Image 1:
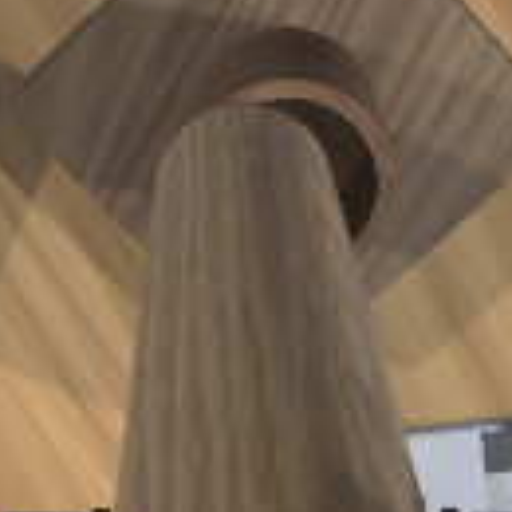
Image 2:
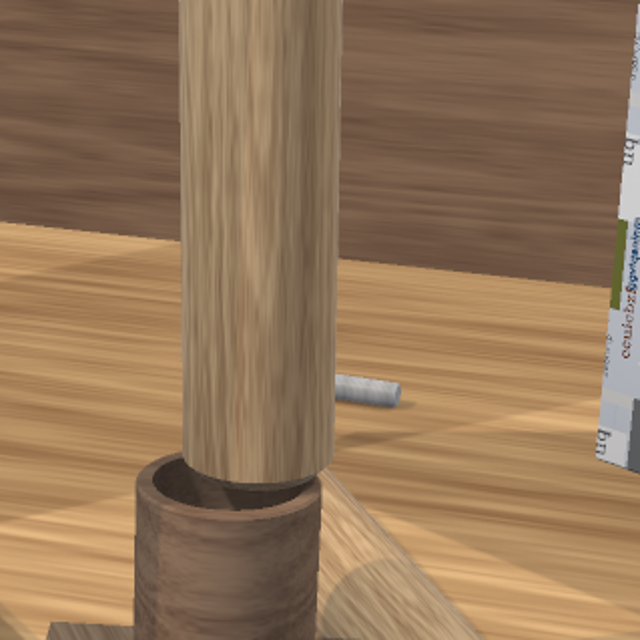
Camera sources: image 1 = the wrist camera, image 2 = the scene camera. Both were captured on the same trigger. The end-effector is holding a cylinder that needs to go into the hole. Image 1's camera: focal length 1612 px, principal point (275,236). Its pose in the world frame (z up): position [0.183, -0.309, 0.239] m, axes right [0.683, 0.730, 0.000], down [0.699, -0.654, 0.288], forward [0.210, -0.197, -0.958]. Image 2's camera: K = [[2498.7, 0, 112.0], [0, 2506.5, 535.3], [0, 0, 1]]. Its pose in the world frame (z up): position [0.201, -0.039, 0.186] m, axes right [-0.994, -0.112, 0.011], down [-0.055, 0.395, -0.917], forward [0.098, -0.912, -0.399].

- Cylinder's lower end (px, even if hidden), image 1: (243,186)
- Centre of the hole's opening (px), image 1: (289,184)
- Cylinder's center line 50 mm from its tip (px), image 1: (255,343)
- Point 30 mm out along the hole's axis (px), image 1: (292,265)
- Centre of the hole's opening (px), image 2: (228,480)
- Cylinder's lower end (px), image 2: (258,466)
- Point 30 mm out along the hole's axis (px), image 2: (236,258)
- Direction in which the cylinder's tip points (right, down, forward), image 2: [0.02, 0.91, 0.42]
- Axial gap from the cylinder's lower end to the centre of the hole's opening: 0.7 mm
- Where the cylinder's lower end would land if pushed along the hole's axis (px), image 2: (257,471)
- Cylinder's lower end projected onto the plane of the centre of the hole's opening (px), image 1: (243,184)
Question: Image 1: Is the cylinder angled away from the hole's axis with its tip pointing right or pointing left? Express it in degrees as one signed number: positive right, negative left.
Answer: -2.2
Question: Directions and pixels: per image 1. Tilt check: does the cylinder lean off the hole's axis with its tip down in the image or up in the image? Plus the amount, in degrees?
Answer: Up, 0.2°
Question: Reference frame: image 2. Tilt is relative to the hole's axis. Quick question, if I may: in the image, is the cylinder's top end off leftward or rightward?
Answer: It is off 1.7° leftward.
